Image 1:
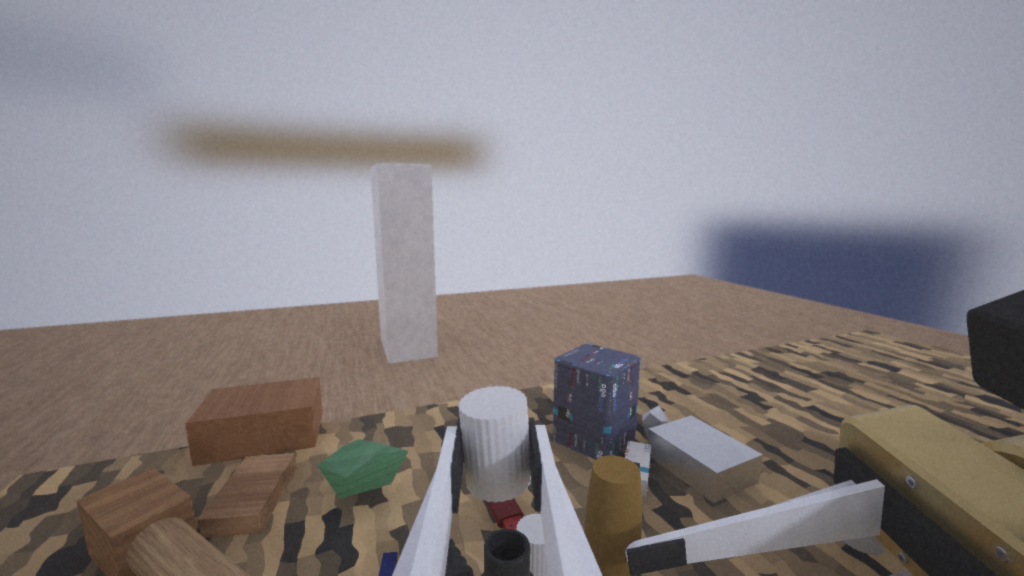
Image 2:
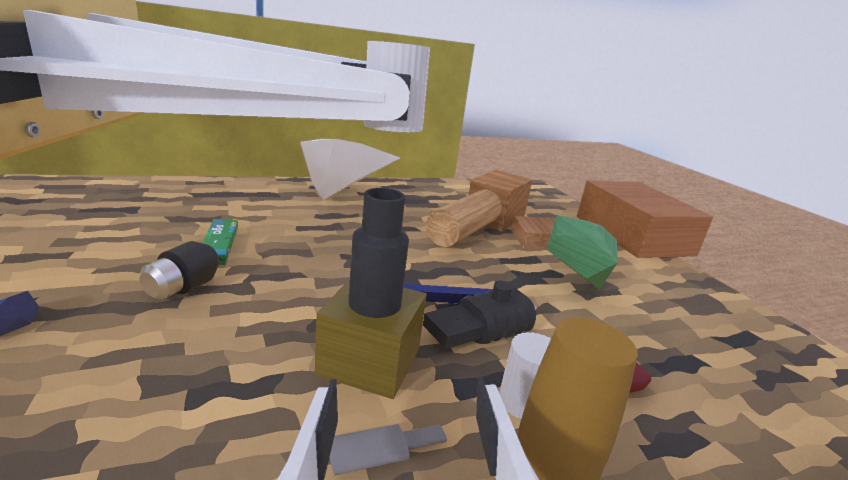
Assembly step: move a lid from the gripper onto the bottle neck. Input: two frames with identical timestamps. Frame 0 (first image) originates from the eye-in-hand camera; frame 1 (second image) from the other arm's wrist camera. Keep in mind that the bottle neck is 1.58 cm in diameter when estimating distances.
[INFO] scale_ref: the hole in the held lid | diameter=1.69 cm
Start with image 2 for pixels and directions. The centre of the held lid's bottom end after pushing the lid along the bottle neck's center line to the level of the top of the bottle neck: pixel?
(387, 192)
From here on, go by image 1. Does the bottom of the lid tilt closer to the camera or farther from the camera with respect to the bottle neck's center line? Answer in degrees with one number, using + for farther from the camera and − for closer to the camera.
2
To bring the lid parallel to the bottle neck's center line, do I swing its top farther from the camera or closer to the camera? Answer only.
farther
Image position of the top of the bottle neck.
(507, 545)
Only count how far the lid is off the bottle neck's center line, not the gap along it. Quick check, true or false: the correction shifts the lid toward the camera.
True
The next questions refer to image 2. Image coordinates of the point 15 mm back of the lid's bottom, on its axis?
(396, 84)
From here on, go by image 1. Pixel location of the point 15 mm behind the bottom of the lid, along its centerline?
(495, 438)
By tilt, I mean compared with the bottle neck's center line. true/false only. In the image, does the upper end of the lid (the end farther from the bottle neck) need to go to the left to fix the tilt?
false
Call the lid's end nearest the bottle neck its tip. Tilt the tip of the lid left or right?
Left
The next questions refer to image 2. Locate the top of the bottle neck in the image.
(384, 194)
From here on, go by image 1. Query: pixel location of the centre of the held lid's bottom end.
(498, 479)
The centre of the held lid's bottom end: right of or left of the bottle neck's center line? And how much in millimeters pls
2.8 mm left
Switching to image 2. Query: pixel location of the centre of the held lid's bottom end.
(393, 127)
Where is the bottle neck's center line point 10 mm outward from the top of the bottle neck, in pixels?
(387, 168)
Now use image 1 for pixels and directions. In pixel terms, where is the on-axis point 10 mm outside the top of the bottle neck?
(507, 519)
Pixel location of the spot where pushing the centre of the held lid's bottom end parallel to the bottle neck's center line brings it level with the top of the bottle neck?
(499, 543)
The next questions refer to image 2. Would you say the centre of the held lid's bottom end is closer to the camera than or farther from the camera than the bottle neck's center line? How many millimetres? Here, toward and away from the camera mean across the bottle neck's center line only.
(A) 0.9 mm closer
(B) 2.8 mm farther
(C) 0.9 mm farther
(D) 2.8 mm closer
B
